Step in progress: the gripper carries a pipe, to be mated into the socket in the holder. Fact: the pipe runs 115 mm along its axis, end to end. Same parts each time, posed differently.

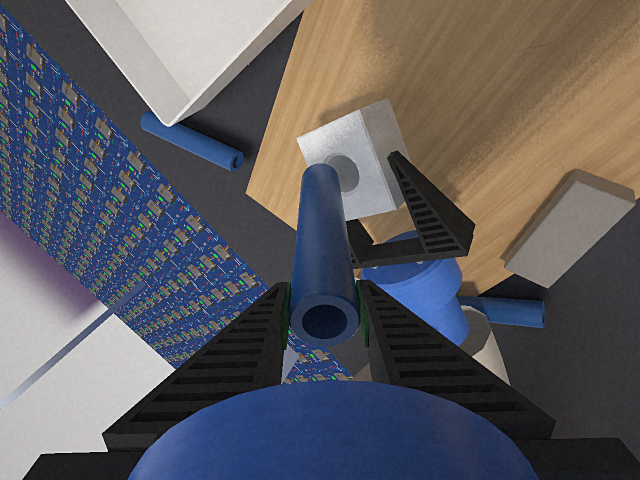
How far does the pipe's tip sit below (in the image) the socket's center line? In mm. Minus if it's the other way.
-3.0
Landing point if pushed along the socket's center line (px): [332, 174]
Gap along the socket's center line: 13.5 mm

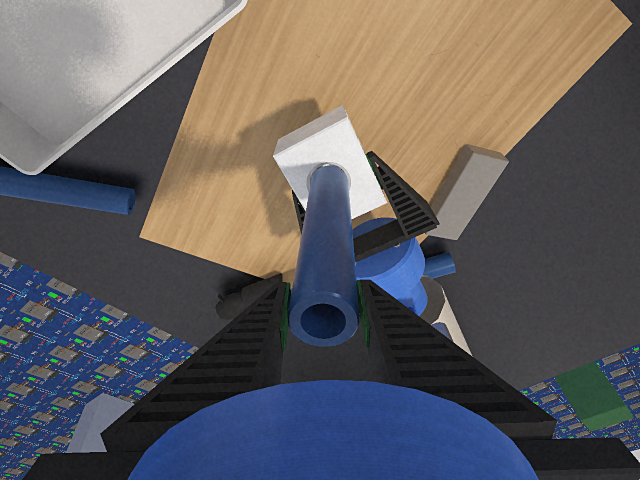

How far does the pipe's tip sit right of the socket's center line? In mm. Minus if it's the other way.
0.5
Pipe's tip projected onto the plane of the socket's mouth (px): [329, 178]
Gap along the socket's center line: 9.0 mm

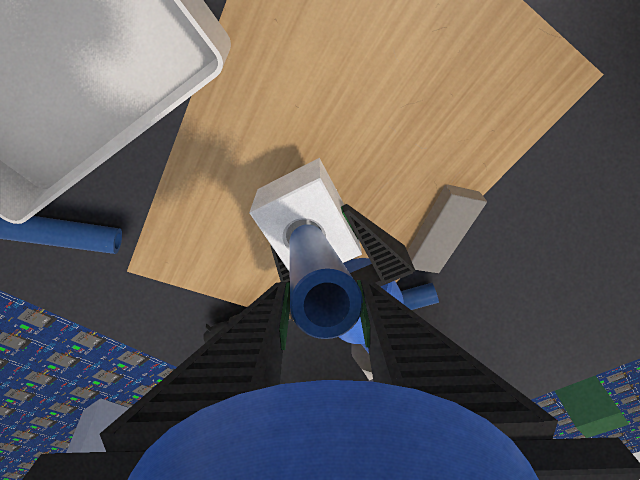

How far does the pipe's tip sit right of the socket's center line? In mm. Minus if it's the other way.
2.1
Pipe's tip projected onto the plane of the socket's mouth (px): [307, 237]
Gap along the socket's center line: 5.6 mm

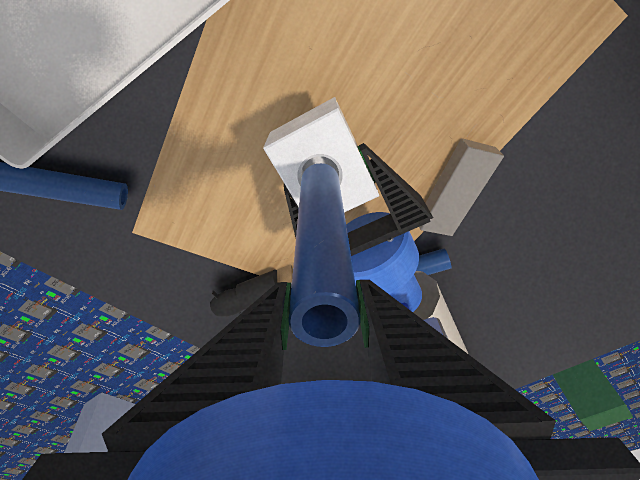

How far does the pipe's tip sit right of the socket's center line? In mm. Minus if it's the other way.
0.0
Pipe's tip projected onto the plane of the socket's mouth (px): [320, 176]
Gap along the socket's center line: 8.8 mm

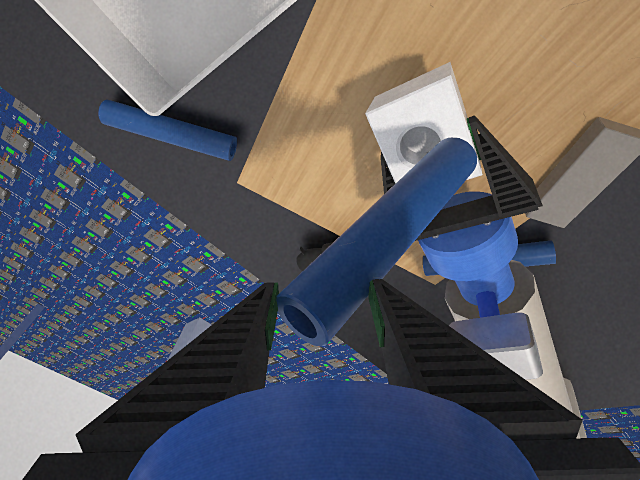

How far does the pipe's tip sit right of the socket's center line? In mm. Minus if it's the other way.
17.6
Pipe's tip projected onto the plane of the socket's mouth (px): [453, 138]
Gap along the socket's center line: 28.2 mm

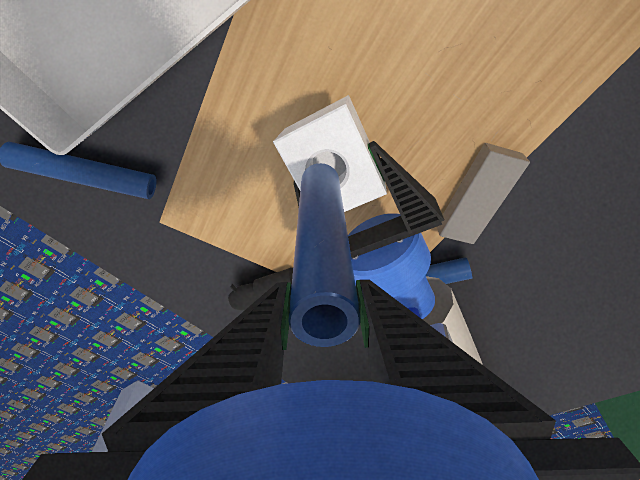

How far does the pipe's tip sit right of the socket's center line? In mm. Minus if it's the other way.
-2.1
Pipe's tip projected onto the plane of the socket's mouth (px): [322, 174]
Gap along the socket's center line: 13.1 mm

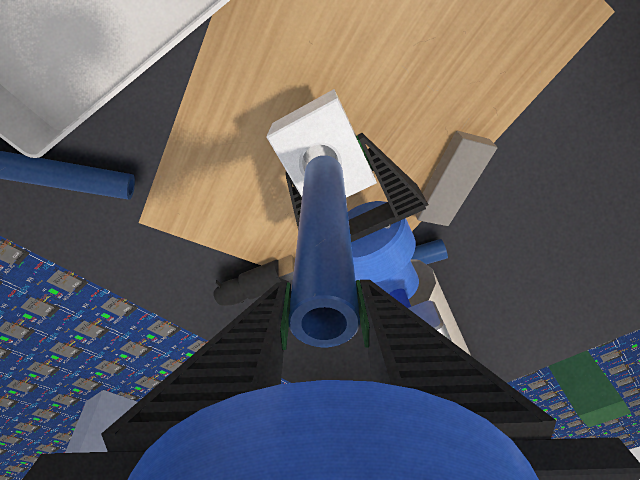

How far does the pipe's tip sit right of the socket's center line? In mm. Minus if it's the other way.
1.8
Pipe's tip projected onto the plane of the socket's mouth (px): [323, 160]
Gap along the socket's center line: 23.5 mm

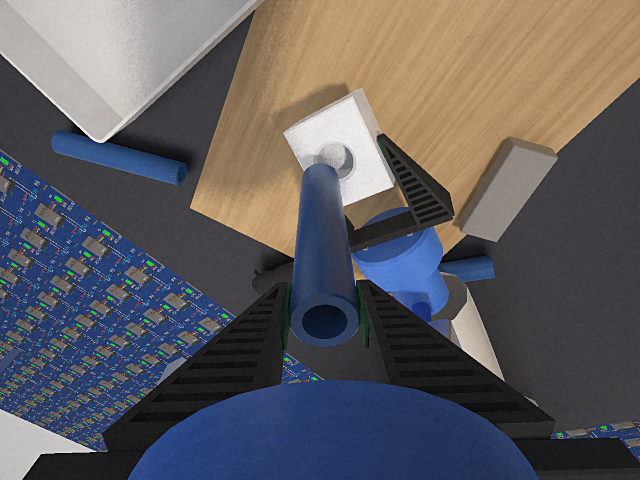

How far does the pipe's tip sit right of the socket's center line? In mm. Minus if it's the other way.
-3.9
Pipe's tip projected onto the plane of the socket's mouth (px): [328, 169]
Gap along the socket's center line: 21.4 mm
